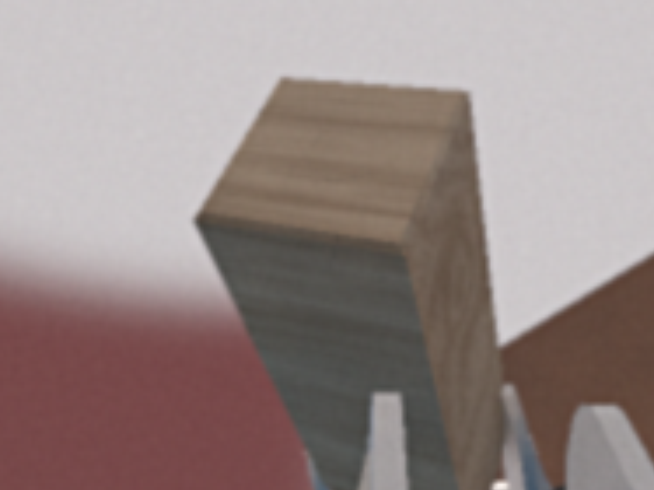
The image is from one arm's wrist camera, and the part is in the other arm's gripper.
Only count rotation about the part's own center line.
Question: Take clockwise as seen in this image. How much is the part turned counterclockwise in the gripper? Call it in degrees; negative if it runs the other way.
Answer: -29
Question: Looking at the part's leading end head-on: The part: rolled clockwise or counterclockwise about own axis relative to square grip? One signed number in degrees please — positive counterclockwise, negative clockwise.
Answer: -29
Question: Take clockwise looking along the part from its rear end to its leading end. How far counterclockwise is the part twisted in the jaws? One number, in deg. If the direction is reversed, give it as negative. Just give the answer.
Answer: 29
